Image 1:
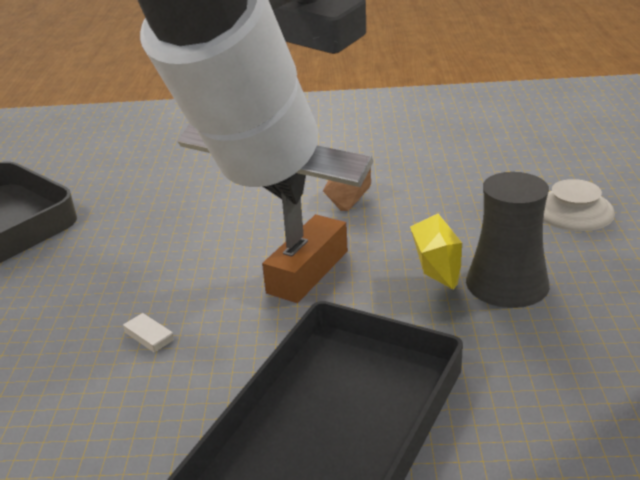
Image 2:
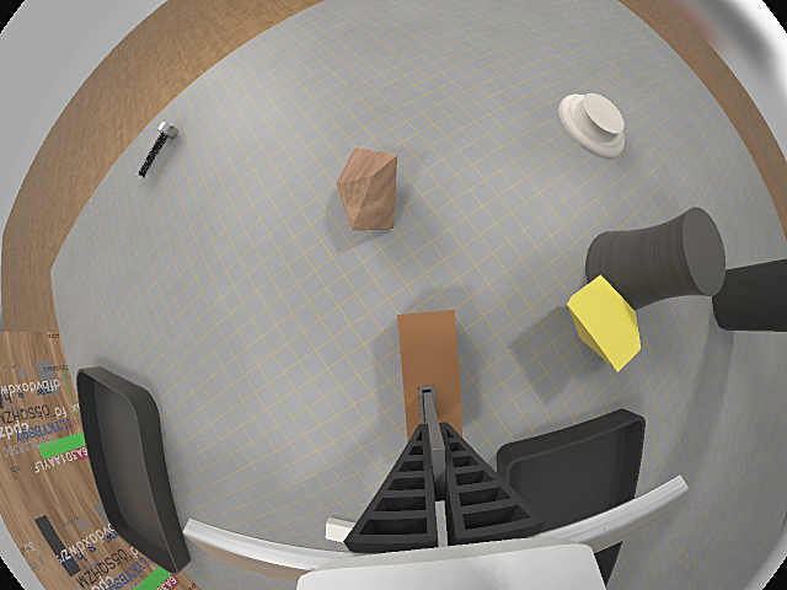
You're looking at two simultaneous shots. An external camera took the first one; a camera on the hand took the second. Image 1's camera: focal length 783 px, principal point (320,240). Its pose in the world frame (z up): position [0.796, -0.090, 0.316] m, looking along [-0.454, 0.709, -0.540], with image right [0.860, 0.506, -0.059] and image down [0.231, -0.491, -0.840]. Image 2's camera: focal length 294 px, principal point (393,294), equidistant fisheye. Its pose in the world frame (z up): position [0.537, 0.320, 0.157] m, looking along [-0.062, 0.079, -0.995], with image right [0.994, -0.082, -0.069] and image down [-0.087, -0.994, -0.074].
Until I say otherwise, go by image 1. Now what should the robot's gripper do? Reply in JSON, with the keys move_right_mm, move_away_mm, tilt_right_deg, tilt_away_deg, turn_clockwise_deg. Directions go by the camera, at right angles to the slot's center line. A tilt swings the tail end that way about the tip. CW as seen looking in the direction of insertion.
{"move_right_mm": 0.0, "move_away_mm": -0.1, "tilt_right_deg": 0, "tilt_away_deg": 0, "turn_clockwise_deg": 0}
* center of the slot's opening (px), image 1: (295,246)
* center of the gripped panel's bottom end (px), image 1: (295,242)
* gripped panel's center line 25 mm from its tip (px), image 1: (292,210)
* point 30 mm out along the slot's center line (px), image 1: (292,208)
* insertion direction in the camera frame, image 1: [0.06, 0.84, 0.54]
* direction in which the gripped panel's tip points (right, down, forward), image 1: [0.05, 0.84, 0.54]
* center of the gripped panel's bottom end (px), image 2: (428,410)
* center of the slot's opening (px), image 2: (428,408)
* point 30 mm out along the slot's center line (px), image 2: (431,433)
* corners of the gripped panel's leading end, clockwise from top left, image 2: (423,392), (431,392), (433,427), (425,428)
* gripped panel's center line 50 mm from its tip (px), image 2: (437,463)
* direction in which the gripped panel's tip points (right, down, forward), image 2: [0.06, 0.07, 1.00]
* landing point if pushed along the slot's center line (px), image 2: (428,408)
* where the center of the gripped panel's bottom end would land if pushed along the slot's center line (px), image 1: (295,246)
